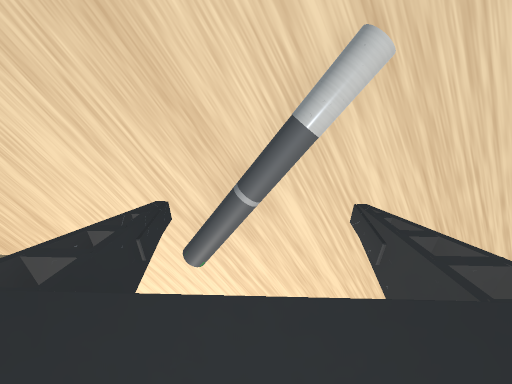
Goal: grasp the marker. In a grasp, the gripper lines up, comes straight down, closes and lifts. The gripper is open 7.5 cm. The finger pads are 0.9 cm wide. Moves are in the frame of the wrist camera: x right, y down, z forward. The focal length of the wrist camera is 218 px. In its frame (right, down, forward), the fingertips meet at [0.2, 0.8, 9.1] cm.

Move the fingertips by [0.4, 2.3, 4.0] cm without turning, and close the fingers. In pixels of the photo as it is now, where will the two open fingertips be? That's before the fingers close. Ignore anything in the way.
[203, 243] and [329, 245]

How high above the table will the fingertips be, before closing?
0.9 cm

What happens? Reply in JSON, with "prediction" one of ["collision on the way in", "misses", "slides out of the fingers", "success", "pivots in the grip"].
{"prediction": "collision on the way in"}

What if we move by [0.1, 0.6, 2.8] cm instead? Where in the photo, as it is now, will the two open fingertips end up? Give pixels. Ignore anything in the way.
[192, 216] and [330, 218]

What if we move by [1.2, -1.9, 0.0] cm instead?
[199, 164] and [381, 166]

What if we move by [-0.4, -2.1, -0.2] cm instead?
[157, 160] and [343, 162]

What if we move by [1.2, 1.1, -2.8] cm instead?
[172, 256] and [435, 261]

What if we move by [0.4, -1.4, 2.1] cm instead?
[194, 178] and [342, 180]
